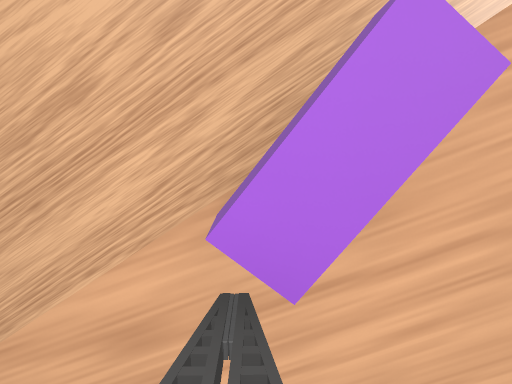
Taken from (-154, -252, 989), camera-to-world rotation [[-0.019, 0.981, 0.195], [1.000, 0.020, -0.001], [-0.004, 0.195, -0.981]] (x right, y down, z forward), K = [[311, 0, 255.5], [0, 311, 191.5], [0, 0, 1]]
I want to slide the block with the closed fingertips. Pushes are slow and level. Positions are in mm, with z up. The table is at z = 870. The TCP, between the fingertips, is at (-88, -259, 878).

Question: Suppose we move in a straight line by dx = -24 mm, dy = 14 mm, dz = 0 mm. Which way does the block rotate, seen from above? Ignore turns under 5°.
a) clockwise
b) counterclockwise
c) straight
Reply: c

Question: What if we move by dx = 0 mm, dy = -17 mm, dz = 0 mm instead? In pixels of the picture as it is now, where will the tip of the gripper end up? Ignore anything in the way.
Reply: (191, 299)

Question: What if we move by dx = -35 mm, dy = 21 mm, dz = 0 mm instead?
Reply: (292, 215)
